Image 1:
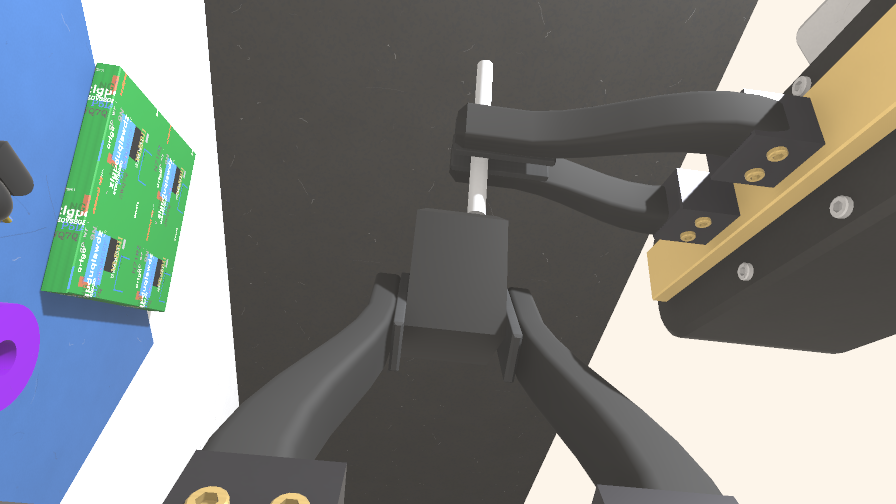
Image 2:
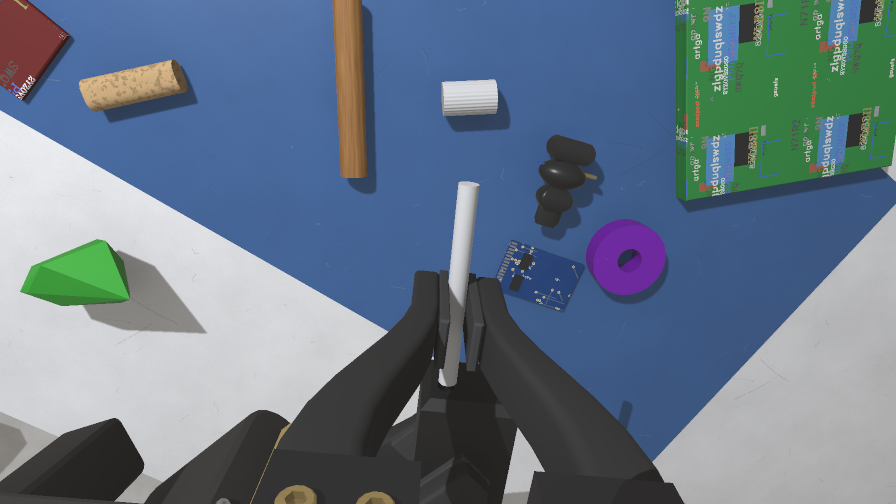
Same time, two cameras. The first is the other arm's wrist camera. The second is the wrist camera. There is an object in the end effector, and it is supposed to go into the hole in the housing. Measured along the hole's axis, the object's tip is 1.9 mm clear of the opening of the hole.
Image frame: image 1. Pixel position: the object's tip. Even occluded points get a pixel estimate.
(476, 215)
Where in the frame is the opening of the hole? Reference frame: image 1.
(471, 221)
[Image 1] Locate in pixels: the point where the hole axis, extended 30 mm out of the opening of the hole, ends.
(477, 124)
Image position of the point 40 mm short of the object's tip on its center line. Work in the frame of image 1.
(483, 87)
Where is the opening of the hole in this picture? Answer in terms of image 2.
(446, 385)
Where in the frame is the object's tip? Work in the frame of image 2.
(447, 381)
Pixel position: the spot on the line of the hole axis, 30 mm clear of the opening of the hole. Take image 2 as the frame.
(462, 271)
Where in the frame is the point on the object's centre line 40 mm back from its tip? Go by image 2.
(464, 221)
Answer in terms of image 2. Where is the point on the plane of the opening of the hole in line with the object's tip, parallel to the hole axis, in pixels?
(446, 387)
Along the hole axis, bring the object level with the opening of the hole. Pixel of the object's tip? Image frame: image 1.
(475, 222)
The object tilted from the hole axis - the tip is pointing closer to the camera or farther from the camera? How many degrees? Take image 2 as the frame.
farther, 0.3°
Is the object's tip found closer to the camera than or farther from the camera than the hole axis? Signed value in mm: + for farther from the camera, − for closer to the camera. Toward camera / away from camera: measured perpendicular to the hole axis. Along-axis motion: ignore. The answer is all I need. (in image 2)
-1.0
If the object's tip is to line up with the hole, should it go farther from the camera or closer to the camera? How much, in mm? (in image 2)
farther, 1.0 mm
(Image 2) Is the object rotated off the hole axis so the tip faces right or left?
right
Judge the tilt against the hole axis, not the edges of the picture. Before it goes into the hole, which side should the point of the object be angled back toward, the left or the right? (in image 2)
It should be angled back toward the left.
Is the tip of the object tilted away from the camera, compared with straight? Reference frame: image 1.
Yes
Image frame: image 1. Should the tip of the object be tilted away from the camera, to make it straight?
No
